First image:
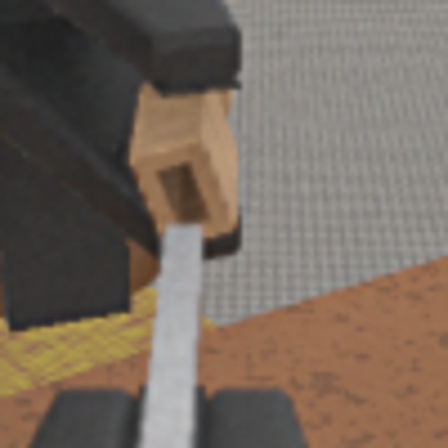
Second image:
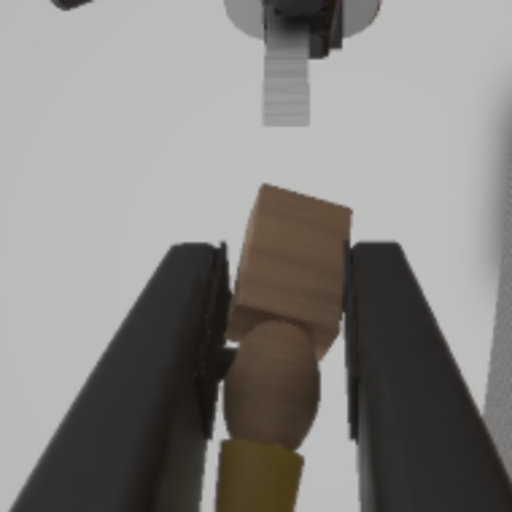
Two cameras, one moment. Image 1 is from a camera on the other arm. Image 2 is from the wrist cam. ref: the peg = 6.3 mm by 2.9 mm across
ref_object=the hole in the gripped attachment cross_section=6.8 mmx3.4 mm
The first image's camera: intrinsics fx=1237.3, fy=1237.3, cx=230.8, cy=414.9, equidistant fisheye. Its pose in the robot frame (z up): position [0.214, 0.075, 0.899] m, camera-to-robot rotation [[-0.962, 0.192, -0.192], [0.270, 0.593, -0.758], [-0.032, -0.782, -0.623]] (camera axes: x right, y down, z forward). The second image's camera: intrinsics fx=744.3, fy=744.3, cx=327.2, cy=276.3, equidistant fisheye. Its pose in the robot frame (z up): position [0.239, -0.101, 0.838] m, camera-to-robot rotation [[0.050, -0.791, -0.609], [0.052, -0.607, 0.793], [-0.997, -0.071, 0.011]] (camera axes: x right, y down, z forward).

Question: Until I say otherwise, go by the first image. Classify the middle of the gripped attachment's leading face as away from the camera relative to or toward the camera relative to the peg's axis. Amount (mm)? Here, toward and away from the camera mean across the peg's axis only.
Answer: Away, 2 mm

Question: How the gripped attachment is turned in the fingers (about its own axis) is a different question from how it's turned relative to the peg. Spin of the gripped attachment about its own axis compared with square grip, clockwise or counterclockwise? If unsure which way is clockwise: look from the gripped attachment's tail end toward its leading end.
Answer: Clockwise

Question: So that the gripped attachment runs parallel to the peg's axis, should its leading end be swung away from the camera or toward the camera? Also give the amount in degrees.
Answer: Toward, 7.3°

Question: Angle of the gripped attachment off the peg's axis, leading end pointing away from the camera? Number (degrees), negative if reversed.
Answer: 7.3

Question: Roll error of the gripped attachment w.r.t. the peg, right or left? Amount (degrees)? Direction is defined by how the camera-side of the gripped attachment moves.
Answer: Left, 17.7°
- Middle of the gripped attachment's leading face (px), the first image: (183, 195)
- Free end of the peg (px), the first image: (184, 261)
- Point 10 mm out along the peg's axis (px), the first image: (188, 212)
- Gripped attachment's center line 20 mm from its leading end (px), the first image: (190, 104)
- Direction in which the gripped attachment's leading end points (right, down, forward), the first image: [-0.01, 0.65, -0.76]
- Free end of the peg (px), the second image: (286, 118)
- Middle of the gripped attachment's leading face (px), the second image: (299, 213)
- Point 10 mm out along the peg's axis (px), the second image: (285, 171)
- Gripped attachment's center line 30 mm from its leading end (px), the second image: (262, 453)
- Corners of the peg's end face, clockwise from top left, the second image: (261, 110), (309, 109), (310, 125), (263, 127)
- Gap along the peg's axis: 18 mm
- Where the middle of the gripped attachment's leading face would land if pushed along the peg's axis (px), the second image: (298, 114)
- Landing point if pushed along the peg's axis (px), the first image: (176, 279)
